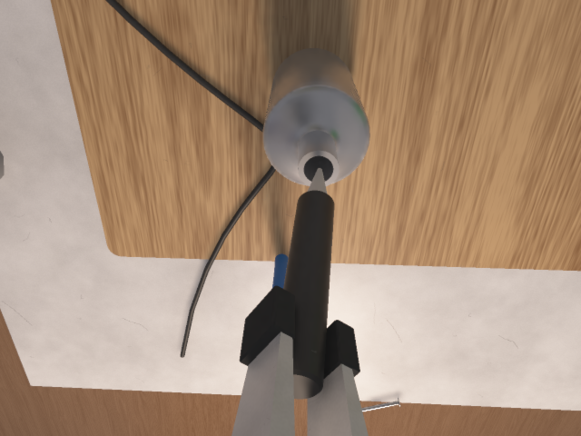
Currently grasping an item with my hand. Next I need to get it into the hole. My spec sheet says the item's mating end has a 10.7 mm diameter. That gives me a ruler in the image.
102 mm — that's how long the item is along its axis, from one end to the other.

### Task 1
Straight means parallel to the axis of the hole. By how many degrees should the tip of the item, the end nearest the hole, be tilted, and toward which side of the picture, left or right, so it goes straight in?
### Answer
6° to the left
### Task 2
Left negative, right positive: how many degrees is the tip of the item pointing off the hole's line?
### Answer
6°
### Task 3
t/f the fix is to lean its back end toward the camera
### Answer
true
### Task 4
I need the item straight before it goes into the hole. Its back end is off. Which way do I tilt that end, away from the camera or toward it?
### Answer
Toward the camera.
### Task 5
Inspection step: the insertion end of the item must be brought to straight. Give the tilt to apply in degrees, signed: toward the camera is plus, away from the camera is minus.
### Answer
-9°
